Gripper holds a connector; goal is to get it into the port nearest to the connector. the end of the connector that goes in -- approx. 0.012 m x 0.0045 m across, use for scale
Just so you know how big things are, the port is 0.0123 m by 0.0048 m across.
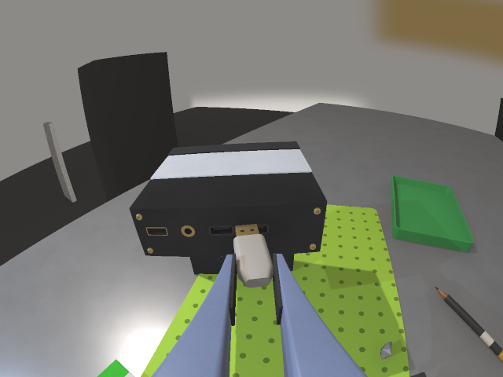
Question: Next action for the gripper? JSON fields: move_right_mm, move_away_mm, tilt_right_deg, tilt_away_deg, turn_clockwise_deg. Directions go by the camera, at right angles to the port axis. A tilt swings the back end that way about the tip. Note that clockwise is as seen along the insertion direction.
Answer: {"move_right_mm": 5.6, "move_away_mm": 2.7, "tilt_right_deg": -8, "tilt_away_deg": 1, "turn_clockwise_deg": -2}
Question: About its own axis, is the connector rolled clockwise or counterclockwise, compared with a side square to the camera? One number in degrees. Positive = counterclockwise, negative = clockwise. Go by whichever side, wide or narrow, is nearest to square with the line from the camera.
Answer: -9
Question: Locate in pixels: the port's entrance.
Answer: (256, 229)
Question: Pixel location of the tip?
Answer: (246, 227)
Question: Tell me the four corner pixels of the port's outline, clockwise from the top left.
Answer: (245, 226), (266, 225), (266, 232), (245, 233)
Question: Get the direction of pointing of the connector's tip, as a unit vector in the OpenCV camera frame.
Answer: [-0.13, -0.44, 0.89]
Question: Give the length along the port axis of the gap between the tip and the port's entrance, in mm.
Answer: 1.9
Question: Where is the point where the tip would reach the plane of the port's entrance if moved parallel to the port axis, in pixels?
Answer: (246, 225)
